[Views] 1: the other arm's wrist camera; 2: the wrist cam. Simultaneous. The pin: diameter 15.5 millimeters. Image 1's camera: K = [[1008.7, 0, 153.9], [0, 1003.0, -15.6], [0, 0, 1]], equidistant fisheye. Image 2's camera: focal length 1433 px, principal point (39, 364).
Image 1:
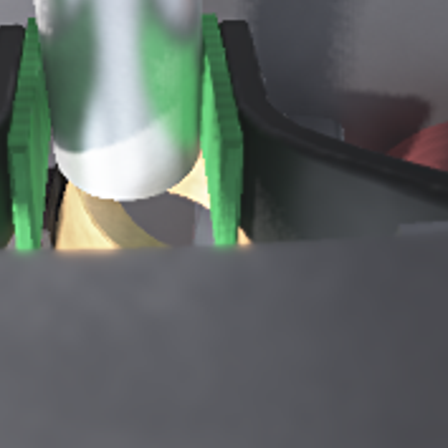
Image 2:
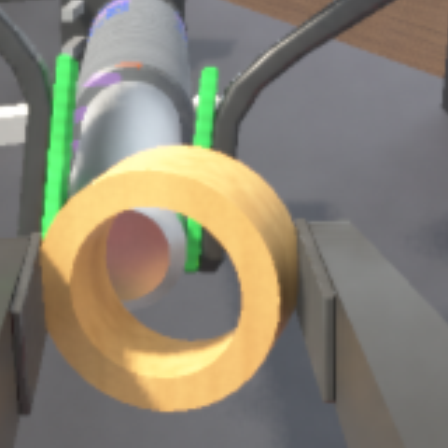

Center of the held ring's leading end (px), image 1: (197, 186)
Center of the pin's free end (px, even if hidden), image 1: (128, 158)
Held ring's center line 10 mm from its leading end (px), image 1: (172, 241)
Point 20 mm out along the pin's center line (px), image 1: (136, 268)
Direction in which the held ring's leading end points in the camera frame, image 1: [0.26, -0.77, -0.58]
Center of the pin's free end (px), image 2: (121, 255)
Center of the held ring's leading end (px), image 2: (185, 262)
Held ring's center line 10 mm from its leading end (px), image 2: (159, 288)
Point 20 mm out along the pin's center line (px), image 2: (116, 315)
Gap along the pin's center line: 4.0 mm
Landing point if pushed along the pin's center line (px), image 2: (184, 251)
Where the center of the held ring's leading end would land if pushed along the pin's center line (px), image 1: (197, 162)

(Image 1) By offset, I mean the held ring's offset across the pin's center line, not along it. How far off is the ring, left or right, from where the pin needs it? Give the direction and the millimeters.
7.4 mm right

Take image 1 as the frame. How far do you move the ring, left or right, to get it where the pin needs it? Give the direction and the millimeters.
7.4 mm left
